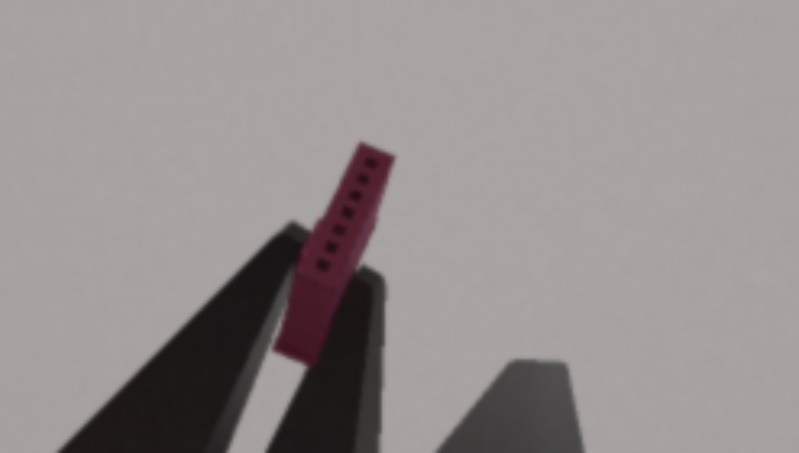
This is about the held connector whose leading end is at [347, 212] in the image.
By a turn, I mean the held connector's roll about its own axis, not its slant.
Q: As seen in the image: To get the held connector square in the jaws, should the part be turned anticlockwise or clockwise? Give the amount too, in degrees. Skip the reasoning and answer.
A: 10.8° clockwise

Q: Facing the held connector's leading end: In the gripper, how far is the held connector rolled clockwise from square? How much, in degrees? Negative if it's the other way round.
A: -10.8

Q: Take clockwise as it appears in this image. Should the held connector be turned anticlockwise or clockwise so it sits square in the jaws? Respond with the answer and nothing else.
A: Clockwise

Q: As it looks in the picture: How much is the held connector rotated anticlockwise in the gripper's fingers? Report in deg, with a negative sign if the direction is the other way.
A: +10.8
